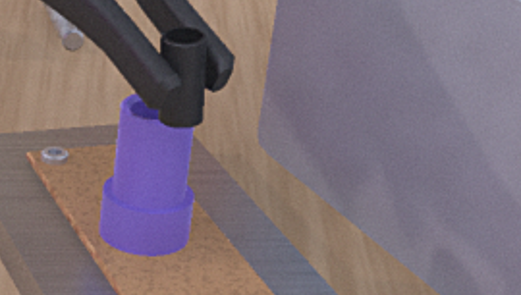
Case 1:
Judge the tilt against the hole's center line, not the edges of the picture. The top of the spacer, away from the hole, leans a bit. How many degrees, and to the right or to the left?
4° to the left
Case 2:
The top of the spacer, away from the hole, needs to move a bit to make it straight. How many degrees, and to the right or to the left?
4° to the right
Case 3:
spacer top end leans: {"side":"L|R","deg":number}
{"side":"L","deg":4}
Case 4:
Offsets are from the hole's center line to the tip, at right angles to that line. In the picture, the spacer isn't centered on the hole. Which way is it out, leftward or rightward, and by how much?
Rightward, 5 mm
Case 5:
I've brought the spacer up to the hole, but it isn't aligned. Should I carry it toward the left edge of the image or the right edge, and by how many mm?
The left edge, 5 mm
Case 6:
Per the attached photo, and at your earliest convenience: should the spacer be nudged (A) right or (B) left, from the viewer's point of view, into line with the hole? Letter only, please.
B
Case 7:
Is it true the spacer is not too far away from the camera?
Yes
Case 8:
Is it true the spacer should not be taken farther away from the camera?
No
